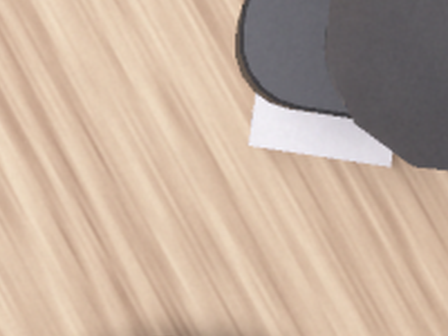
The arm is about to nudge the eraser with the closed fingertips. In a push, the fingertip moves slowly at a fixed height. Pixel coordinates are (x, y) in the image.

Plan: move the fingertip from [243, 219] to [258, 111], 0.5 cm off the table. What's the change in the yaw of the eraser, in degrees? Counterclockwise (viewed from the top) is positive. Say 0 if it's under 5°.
-34
